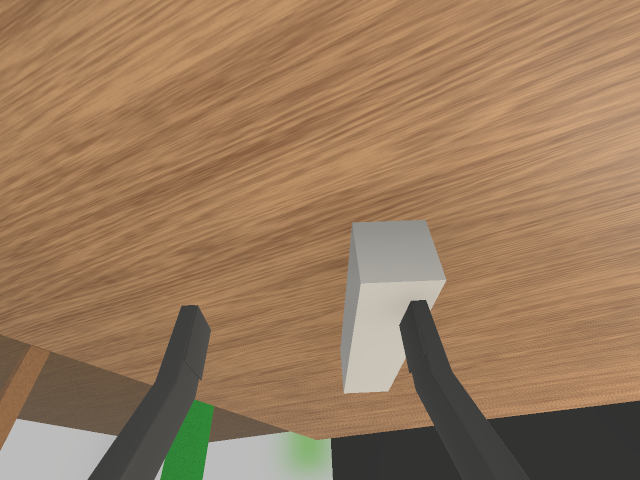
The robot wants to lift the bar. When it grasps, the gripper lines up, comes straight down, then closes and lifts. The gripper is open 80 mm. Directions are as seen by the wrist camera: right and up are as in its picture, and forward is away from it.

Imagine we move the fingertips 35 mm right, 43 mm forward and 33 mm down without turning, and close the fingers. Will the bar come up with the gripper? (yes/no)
no

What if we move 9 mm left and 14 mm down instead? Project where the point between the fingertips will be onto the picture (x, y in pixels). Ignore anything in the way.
(283, 350)
